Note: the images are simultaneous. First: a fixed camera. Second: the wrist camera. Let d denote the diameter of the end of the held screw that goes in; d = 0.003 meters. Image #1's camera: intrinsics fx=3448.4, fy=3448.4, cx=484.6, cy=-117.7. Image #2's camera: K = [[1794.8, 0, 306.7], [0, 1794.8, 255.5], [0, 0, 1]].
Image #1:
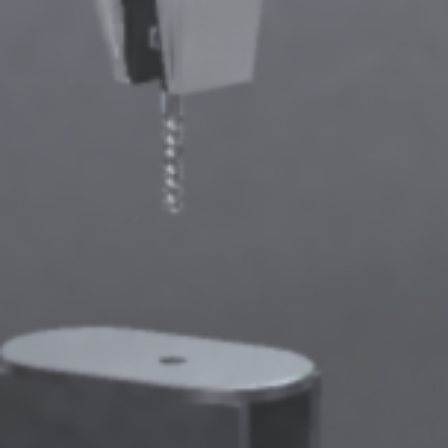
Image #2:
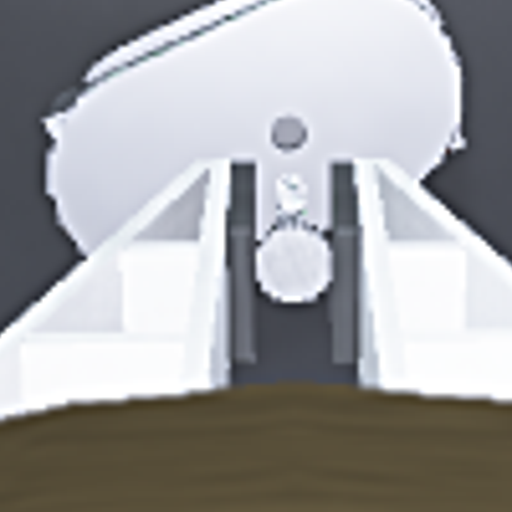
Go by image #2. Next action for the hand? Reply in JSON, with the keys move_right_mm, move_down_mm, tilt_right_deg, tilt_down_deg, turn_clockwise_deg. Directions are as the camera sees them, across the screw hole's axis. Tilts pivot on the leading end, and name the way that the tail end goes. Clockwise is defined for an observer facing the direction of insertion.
{"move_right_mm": 0.0, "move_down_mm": -0.3, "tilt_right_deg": -1, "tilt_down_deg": 0, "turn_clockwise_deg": 0}
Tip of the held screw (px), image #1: [171, 211]
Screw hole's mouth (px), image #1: [172, 360]
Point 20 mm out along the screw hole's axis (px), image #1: [173, 227]
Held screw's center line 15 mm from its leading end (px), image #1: [172, 110]
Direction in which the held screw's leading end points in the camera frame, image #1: [-0.02, 0.99, 0.10]
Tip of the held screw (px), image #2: [289, 186]
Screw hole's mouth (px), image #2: [288, 133]
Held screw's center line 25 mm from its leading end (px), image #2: [293, 258]
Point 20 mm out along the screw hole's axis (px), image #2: [289, 177]
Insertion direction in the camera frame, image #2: [-0.01, -0.30, 0.95]
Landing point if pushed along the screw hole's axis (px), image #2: [288, 135]
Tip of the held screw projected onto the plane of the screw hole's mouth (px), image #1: [170, 360]
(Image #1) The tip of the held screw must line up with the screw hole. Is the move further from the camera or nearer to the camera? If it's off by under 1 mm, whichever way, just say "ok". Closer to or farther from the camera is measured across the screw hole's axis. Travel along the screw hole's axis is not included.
ok
